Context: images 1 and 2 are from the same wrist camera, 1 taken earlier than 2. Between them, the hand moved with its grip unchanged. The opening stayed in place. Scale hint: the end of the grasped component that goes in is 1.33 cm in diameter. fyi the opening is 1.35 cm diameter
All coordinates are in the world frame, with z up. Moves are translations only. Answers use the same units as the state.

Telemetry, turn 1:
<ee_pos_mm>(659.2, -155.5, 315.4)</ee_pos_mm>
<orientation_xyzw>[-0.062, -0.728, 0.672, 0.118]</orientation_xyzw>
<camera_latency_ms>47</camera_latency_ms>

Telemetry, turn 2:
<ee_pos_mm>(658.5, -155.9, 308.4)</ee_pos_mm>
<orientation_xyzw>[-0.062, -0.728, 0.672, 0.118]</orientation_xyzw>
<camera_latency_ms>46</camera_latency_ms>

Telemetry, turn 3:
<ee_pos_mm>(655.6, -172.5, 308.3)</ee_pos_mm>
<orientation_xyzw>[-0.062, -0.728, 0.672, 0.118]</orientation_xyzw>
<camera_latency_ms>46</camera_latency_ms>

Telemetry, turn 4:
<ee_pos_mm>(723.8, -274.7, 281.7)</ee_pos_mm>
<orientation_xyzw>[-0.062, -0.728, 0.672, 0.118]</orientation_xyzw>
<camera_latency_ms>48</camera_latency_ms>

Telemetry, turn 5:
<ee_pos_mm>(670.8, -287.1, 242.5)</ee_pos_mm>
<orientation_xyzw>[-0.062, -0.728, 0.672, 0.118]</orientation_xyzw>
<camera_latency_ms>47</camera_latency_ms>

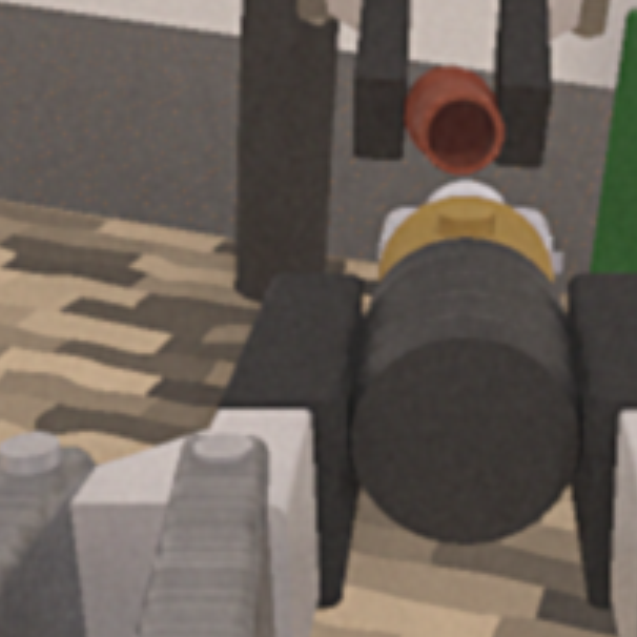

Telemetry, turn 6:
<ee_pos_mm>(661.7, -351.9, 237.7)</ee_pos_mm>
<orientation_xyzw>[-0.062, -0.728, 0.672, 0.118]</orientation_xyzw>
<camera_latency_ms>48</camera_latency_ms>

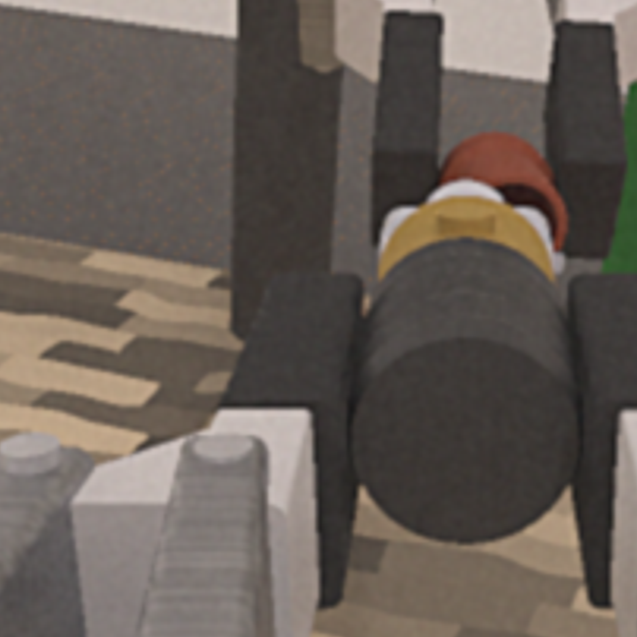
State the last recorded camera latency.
48 ms
